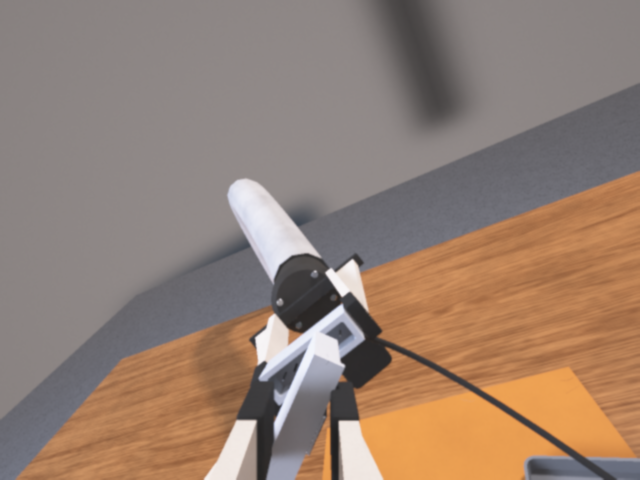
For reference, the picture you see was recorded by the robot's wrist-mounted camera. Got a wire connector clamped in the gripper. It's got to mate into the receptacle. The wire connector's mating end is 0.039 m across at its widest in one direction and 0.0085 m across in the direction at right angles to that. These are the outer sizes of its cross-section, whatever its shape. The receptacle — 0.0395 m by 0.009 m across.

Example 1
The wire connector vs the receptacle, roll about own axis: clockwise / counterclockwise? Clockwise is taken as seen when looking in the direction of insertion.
counterclockwise
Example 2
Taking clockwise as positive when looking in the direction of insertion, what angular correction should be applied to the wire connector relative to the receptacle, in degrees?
28°
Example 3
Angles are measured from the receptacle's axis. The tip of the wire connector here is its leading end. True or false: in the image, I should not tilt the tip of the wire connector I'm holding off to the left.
True
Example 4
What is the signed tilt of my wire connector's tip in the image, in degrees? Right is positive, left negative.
-3°
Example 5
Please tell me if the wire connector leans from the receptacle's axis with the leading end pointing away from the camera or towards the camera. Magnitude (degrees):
towards, 1°
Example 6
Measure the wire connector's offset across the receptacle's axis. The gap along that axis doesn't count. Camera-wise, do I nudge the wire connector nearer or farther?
nearer
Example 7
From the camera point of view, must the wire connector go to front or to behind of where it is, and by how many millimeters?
To front, 2 mm
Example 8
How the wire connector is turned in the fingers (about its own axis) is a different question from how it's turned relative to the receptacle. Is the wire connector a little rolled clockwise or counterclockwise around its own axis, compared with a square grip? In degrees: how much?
clockwise, 24°
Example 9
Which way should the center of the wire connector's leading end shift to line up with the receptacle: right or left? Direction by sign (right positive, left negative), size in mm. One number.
0
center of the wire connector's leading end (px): (304, 387)
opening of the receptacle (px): (311, 359)
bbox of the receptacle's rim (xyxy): [266, 320, 356, 397]
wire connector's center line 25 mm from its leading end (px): (299, 426)
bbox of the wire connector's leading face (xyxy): [269, 330, 338, 443]
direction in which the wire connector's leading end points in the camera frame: [0.01, -0.02, 1.00]
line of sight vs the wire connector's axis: 24°
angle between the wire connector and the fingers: 0°
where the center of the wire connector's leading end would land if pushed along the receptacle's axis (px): (309, 364)
